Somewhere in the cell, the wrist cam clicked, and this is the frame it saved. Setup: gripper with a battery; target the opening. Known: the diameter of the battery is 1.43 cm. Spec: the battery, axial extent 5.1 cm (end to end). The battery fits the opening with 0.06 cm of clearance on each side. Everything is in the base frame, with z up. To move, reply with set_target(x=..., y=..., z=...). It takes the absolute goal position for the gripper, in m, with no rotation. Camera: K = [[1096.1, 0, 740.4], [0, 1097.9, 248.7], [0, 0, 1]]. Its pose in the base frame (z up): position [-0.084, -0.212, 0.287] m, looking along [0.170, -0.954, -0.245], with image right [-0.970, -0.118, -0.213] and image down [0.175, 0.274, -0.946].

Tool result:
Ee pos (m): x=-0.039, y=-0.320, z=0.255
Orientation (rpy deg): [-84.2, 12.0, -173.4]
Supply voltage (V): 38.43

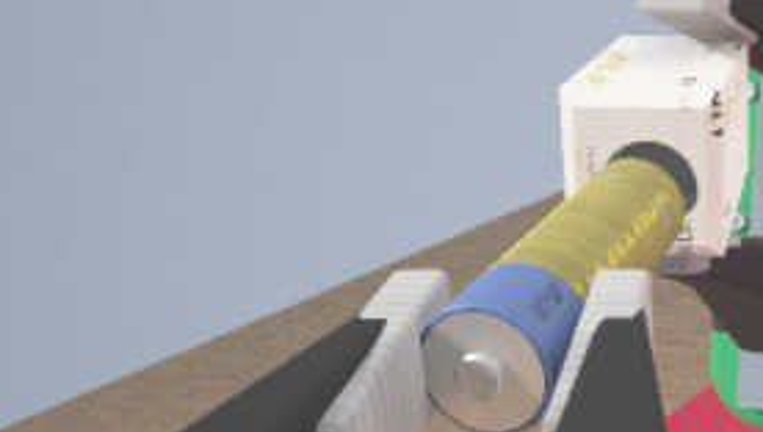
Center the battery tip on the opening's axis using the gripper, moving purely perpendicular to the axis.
set_target(x=-0.037, y=-0.320, z=0.253)
